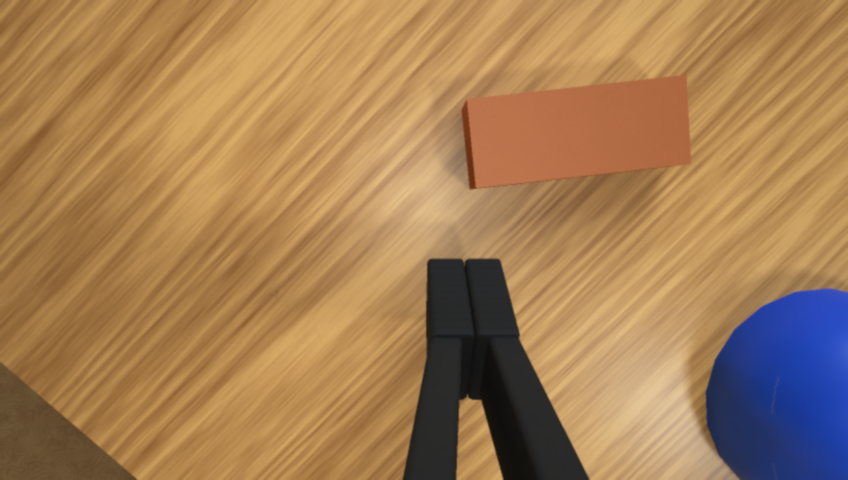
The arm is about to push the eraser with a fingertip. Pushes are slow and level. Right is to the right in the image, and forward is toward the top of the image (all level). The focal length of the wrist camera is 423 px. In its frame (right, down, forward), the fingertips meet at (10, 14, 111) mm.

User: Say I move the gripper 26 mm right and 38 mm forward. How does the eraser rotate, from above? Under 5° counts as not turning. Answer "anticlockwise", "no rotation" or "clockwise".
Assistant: clockwise

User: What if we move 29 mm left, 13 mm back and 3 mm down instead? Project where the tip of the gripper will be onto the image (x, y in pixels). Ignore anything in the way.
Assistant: (353, 336)

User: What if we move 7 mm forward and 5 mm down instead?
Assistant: (459, 262)
